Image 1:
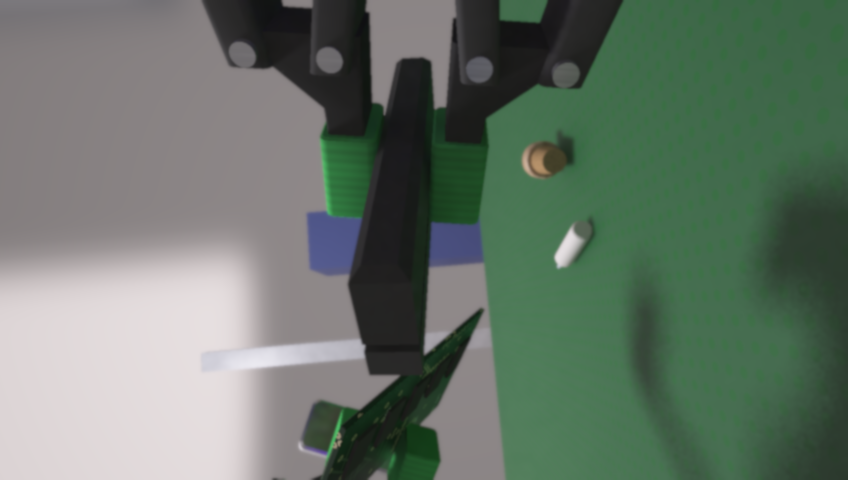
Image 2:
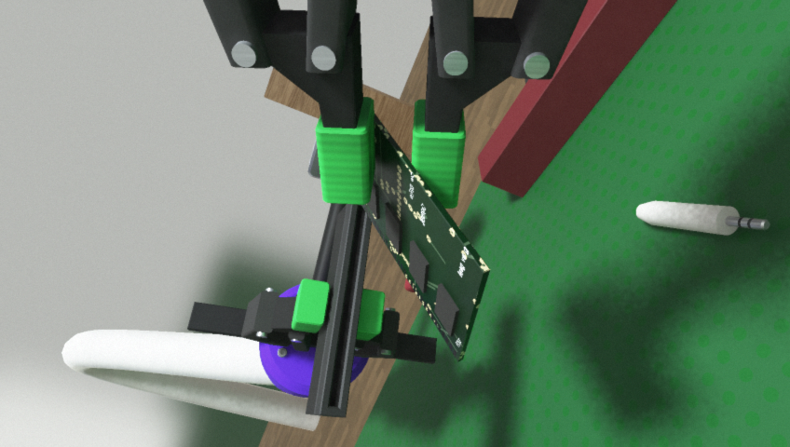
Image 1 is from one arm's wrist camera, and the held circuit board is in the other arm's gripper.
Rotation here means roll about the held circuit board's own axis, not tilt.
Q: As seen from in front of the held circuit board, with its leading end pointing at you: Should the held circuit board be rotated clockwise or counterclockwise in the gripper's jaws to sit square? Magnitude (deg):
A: counterclockwise, 31°
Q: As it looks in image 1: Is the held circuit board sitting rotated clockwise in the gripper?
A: yes
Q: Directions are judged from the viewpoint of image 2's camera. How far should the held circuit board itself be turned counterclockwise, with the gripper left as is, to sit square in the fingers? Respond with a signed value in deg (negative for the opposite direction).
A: -31
